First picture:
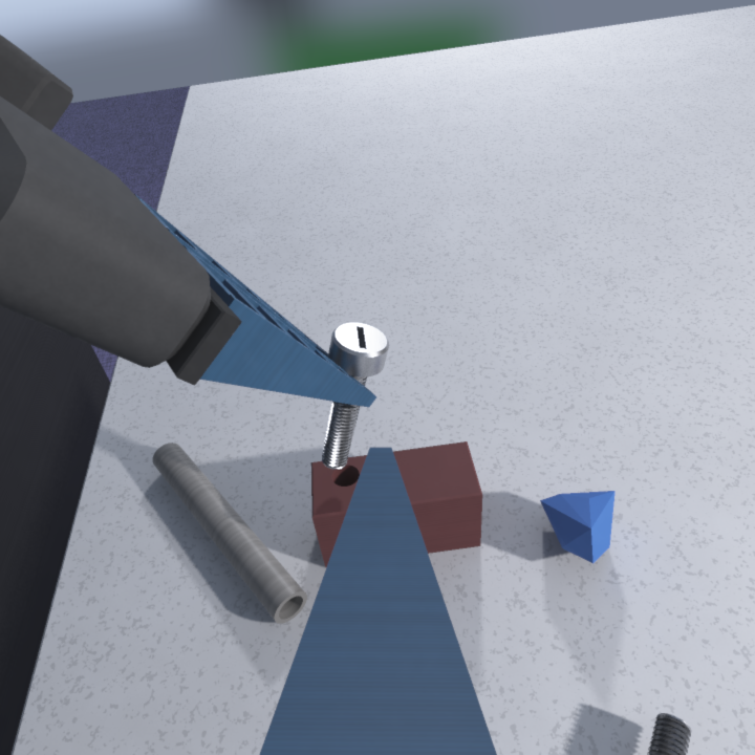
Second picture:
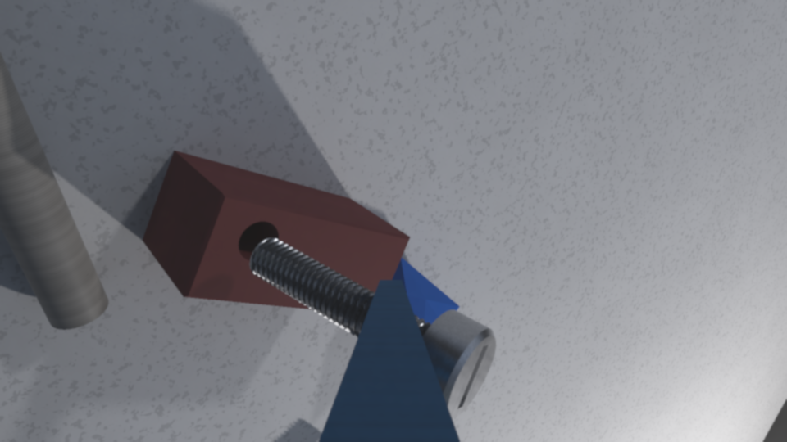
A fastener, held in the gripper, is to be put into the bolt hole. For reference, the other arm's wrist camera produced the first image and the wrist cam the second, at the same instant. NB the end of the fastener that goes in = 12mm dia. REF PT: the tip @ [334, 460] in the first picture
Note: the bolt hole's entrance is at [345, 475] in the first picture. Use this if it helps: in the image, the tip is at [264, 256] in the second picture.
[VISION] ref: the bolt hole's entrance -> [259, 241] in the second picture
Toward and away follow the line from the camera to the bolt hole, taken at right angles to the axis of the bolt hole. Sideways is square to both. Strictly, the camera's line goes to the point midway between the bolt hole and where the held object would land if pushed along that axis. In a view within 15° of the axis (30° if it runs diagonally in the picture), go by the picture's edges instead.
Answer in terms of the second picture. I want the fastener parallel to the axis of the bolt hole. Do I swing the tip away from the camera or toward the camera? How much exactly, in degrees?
Away, 14 degrees

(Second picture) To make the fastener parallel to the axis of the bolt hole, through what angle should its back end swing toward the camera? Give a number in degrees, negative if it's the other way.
14

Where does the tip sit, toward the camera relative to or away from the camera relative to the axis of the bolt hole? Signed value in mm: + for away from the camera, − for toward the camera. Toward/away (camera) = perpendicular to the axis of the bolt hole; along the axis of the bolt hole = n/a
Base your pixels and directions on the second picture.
-3

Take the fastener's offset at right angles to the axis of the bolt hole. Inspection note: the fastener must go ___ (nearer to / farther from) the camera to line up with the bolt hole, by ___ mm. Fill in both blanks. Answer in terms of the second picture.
Farther from, 3 mm
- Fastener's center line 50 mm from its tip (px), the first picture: [353, 373]
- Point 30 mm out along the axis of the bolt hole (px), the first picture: [337, 431]
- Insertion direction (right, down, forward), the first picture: [0.09, 0.75, 0.65]
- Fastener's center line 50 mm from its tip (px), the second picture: [408, 339]
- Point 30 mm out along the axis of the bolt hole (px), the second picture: [308, 287]
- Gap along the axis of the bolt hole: 11 mm
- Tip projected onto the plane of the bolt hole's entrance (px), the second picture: [247, 239]
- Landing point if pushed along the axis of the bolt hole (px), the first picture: [337, 476]

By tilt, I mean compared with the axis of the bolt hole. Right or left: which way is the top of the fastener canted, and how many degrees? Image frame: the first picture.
Right, 17 degrees

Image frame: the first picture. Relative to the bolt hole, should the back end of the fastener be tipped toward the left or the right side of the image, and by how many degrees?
Toward the left side, 17 degrees
